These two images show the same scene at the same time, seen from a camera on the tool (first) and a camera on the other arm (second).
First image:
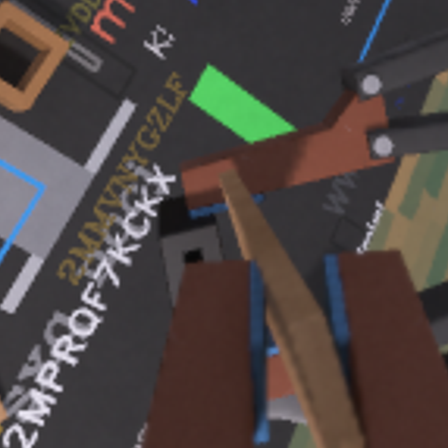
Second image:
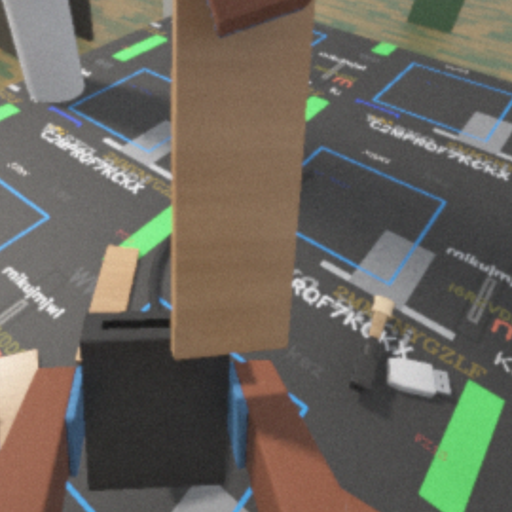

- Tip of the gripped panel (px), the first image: (242, 223)
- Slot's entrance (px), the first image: (202, 306)
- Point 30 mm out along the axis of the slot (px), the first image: (211, 359)
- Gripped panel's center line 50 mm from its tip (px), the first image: (274, 292)
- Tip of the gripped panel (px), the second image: (229, 349)
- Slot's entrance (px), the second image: (155, 323)
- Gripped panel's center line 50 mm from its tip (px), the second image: (239, 107)
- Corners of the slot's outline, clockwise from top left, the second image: (102, 320), (206, 317), (208, 326), (101, 329)
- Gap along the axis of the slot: 0.2 mm
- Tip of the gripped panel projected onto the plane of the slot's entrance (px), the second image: (229, 349)
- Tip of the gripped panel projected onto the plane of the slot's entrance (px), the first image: (241, 223)

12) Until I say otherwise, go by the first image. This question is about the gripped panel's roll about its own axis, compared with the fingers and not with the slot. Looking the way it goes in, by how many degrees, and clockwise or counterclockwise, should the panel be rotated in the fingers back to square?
It should be rotated 15° clockwise back to square.

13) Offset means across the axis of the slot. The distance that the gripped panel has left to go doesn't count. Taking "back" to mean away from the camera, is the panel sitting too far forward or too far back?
too far forward

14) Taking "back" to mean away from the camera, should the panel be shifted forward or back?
back

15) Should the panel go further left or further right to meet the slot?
left

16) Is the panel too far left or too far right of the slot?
right

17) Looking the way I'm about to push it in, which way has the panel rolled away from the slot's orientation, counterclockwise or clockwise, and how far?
Counterclockwise, 7°.

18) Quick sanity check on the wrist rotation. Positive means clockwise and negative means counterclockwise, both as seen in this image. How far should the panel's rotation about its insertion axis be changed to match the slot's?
7°
